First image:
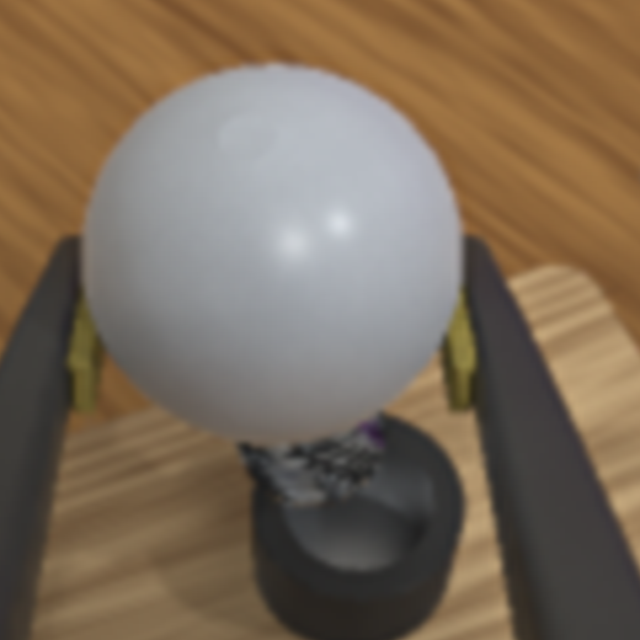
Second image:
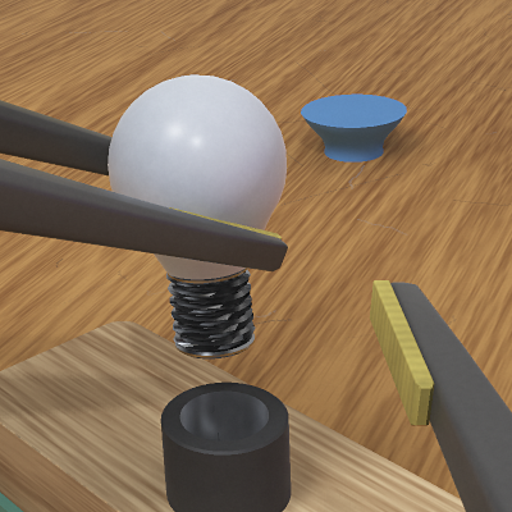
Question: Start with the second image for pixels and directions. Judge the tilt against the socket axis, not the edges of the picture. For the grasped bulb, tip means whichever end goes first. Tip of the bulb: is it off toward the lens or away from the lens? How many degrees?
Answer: Toward the lens, 7°
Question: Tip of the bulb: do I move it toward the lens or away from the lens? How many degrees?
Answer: Away from the lens, 7°
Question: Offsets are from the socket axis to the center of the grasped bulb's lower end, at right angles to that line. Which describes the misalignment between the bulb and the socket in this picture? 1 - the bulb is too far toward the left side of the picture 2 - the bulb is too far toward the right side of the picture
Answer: 1
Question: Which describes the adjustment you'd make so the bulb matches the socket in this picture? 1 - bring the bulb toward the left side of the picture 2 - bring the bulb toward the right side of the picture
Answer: 2
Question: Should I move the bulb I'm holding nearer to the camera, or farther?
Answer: I should move it nearer.
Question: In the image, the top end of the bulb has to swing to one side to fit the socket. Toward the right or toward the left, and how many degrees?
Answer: Toward the right, 2°
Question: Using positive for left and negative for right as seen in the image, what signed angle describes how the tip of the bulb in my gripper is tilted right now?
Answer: -2°
